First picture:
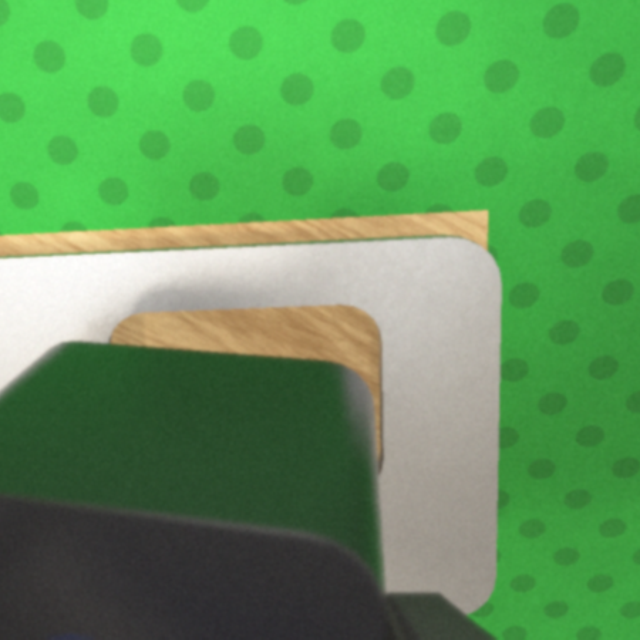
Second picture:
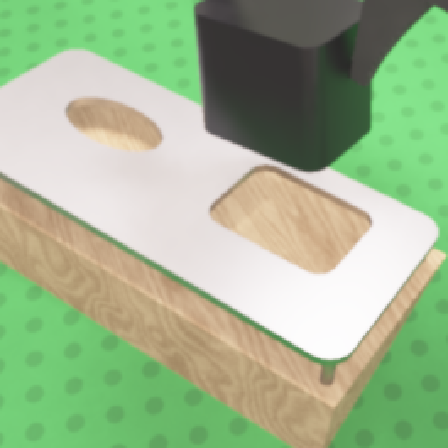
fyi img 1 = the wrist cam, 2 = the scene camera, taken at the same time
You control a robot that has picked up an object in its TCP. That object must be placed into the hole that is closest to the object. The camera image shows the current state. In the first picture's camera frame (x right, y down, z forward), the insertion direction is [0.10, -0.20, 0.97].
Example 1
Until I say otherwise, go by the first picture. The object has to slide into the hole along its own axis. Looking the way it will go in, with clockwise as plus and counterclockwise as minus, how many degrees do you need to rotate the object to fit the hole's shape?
-4°

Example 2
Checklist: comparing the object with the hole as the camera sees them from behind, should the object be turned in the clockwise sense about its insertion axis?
No

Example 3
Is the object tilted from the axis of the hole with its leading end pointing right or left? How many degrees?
Right, 8 deg

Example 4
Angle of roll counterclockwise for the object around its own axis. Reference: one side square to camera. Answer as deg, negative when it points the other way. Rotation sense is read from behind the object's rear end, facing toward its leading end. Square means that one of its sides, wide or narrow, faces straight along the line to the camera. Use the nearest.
20

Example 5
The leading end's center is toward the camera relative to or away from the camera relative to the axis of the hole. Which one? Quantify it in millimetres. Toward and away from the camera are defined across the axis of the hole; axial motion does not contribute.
Toward, 4 mm

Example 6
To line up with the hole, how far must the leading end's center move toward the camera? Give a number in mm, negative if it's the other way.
-4
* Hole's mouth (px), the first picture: (245, 405)
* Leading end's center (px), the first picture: (195, 468)
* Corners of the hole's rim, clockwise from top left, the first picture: (104, 314), (381, 302), (384, 495), (120, 499)
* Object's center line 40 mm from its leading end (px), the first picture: (126, 631)
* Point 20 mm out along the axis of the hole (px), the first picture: (247, 447)
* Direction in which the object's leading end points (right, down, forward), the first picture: [0.24, -0.20, 0.95]
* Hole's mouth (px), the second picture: (291, 215)
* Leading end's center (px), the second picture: (287, 126)
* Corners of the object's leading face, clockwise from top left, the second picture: (194, 128), (263, 82), (379, 124), (315, 178)
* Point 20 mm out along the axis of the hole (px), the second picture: (296, 176)
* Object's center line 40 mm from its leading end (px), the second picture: (283, 29)
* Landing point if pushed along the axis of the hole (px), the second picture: (279, 200)
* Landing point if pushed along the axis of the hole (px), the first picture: (203, 386)

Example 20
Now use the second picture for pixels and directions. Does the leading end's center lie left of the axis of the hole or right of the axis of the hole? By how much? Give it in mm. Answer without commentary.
Left, 5 mm

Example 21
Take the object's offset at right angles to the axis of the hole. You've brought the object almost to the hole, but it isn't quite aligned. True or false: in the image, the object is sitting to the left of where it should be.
True
